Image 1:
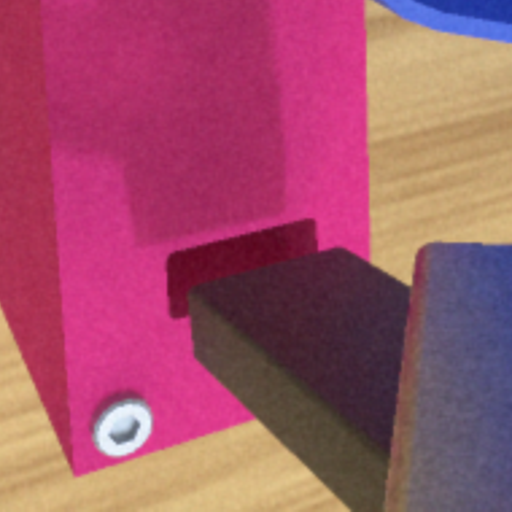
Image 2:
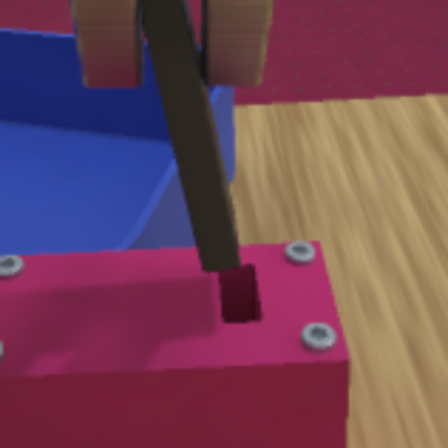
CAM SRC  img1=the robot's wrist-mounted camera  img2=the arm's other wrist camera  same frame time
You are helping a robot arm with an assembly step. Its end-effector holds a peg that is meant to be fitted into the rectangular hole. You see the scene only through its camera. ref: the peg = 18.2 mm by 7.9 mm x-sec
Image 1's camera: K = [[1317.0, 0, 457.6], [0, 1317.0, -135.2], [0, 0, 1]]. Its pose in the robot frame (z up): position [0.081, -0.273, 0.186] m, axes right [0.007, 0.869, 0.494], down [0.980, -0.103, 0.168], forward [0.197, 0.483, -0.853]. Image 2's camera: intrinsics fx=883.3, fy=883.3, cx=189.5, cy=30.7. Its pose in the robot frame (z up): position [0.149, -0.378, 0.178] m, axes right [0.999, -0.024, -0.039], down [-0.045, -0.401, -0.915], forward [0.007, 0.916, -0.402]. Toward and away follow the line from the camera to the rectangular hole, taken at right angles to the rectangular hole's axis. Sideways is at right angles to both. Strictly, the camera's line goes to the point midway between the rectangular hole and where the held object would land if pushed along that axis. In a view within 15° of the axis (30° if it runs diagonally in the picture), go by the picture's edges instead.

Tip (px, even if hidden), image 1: (267, 298)
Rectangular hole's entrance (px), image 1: (244, 267)
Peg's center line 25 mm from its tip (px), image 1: (372, 377)
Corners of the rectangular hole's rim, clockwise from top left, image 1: (165, 253), (316, 215), (318, 280), (169, 321)
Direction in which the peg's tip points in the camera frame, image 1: [-0.51, 0.00, 0.86]
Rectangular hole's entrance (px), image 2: (239, 292)
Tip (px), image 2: (220, 246)
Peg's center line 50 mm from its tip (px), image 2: (170, 30)
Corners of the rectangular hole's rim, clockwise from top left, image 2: (217, 265), (254, 263), (263, 321), (222, 323)
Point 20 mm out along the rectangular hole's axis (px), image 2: (237, 216)
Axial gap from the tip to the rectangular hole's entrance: 14.5 mm
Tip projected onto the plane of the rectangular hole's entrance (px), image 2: (222, 301)
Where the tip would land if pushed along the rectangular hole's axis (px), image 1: (222, 242)

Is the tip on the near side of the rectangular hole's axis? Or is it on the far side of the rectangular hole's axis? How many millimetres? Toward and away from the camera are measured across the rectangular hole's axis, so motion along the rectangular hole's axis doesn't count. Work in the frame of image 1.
Near side, 4.7 mm

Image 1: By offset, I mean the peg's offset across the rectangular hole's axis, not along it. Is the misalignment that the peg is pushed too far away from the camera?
No

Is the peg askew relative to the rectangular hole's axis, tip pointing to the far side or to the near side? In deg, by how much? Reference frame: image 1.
Far side, 7°

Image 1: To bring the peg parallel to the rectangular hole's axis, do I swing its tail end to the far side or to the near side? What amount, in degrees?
Far side, 7°

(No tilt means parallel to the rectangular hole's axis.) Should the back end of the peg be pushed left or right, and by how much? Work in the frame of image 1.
Left, 6°

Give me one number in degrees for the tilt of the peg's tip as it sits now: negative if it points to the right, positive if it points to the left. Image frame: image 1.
+6°

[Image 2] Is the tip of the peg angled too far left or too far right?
Too far right

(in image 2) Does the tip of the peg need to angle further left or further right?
Further left
